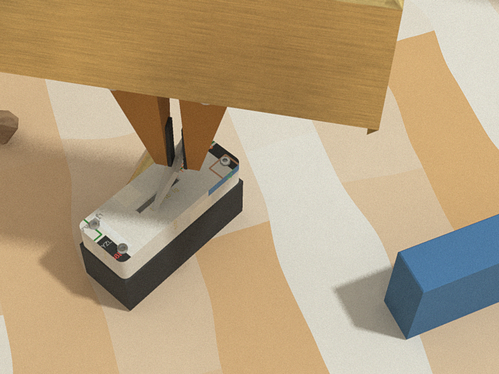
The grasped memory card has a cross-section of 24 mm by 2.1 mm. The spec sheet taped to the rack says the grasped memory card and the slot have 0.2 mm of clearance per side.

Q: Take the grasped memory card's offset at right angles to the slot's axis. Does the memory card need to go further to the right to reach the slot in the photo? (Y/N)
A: N

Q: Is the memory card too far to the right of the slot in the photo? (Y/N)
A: Y

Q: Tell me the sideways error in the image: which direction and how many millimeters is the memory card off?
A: Right, 1 mm

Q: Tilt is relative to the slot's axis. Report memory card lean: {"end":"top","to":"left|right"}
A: {"end":"top","to":"right"}

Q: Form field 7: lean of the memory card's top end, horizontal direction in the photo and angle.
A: Right, 20°

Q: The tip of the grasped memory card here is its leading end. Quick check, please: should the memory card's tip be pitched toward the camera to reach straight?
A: Yes

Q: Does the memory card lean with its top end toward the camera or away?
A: toward

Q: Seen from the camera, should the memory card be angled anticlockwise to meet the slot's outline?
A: No

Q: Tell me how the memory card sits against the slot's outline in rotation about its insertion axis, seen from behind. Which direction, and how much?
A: Counterclockwise, 32 degrees

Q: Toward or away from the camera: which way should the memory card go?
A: Toward the camera

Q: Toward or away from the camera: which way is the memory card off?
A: Away from the camera
